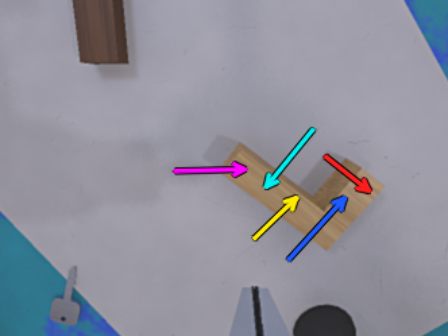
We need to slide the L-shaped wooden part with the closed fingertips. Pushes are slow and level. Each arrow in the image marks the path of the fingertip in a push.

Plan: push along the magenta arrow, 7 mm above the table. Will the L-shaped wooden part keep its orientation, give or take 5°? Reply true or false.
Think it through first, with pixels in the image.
The push goes from (175, 171) to (244, 169).
In the image, it goes mostly right.
The center of mass is at (301, 193). Projected to the push's height, it's at (298, 190).
The push's line passes above the center of mass.
Pushing right, above the center of mass, turns it clockwise.
Answer: false
